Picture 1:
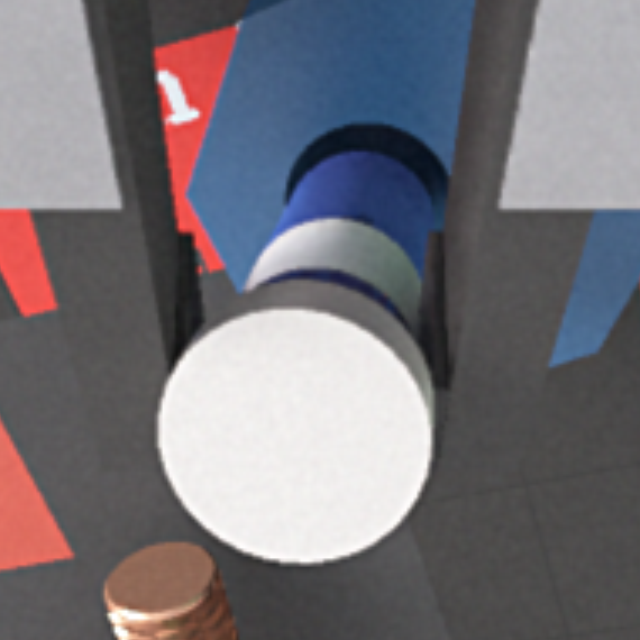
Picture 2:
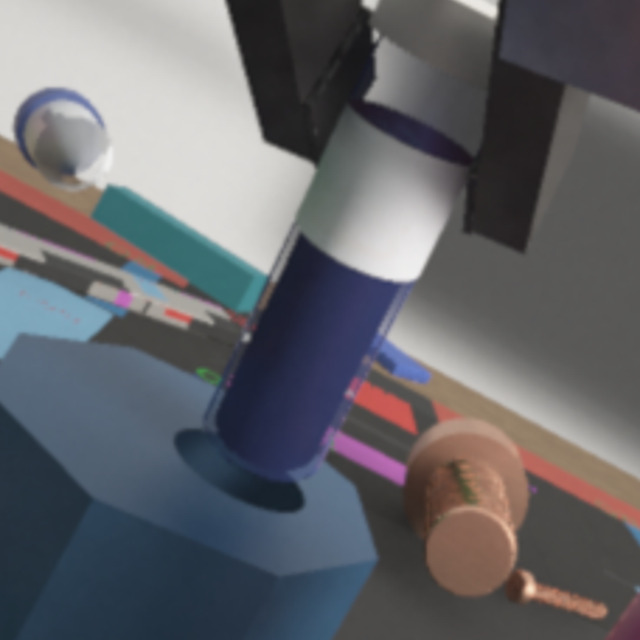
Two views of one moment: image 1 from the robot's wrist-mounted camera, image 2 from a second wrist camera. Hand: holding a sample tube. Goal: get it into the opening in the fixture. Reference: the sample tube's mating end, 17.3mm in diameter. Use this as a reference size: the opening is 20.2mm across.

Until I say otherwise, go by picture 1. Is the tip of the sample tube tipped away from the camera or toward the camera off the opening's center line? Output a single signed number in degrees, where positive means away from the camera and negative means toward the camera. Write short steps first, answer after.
If it were straight, the sample tube would be seen about 28° from end-on
It's seen about 15° from end-on
Its rear end leans 28 - 15 = 13° toward the camera, so its tip points away from the camera
=> 13
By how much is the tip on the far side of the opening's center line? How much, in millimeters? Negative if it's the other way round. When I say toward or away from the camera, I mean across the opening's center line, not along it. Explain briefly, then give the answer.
Picture 1: tip at (361, 225), opening at (369, 203)
Picture 2: tip at (260, 444), opening at (240, 469)
Let g be the gap along the axis, d the offset away from picture 1's camera, and s the offset to the right in picture 1
s ≈ -0.4 mm
In picture 1 it looks 2.6 mm out along the axis: 0.45 g + 0.89 d = 2.6
In picture 2 it looks 4.1 mm out along the axis: 0.94 g + 0.32 d + 0.12 s = 4.1
Solving: g = 4.1 mm, d = 0.8 mm
=> 0.8
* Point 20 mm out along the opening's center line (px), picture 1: (352, 287)
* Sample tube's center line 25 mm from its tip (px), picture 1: (341, 287)
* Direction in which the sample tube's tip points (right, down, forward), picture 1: [0.12, -0.45, 0.89]
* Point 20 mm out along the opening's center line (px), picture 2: (311, 343)
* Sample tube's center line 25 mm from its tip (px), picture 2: (334, 291)
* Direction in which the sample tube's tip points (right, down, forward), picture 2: [-0.43, 0.85, 0.30]
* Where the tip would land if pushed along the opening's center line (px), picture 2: (245, 470)
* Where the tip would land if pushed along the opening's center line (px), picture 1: (364, 208)
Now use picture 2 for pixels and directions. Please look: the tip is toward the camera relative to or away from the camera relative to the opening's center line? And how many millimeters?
Away, 0.6 mm
